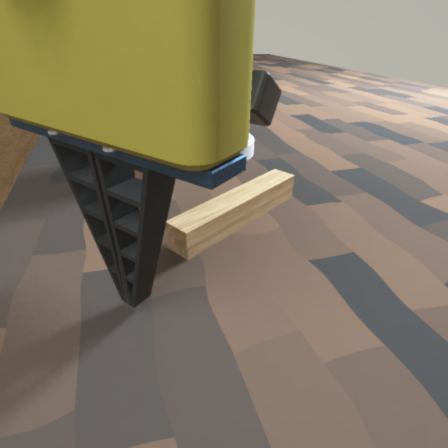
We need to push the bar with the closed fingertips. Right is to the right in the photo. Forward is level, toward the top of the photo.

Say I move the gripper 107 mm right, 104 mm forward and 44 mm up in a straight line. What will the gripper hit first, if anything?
Nothing
